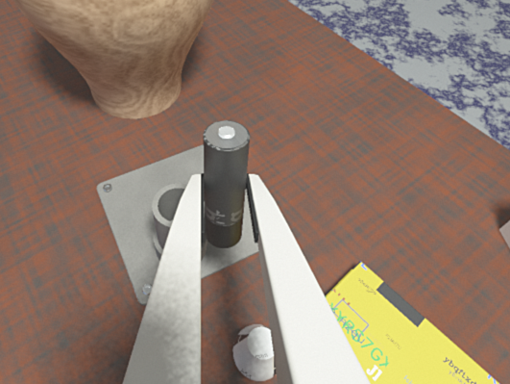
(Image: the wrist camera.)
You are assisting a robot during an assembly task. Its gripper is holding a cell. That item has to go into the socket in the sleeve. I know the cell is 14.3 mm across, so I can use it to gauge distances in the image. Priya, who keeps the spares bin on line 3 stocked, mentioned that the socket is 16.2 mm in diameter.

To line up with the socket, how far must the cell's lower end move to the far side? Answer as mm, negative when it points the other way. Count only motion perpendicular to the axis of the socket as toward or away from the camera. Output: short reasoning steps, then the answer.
Tip at (223, 233), socket at (177, 204)
Gap along the axis ≈ 2.2 mm
Pushed straight in, it lands at (223, 235)
Its miss has a component of 31.7 px to the near side
Scale that way ≈ 2.24 px/mm
Offset = 31.7 / 2.24 = 14.2 mm
So: 14.2
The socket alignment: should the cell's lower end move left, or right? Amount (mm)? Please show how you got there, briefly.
Tip at (223, 233), socket at (177, 204)
Gap along the axis ≈ 2.2 mm
Pushed straight in, it lands at (223, 235)
Its miss has a component of 45.5 px right
Scale that way ≈ 2.5 px/mm
Offset = 45.5 / 2.5 = 18.2 mm
So: 18.2 mm left
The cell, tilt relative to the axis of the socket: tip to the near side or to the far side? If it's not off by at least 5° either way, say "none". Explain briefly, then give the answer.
If it were straight, the cell would be seen about 27° from end-on
It's seen about 36° from end-on
Its tail end leans 36 - 27 = 9° to the far side, so its tip points to the near side
So: near side
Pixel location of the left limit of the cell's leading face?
(204, 233)
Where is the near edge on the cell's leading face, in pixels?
(224, 249)
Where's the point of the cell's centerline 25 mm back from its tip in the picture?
(224, 189)
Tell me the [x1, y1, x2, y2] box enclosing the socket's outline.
[157, 188, 196, 222]
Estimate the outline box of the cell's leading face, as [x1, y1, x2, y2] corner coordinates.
[204, 218, 241, 249]
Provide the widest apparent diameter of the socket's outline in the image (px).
39
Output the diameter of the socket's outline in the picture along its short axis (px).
34
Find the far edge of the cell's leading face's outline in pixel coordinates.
(222, 218)
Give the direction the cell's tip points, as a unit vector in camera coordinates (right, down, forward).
[0.02, 0.75, 0.66]
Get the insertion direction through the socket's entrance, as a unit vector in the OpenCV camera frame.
[0.00, 0.64, 0.77]
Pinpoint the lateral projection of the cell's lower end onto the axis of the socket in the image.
(177, 201)
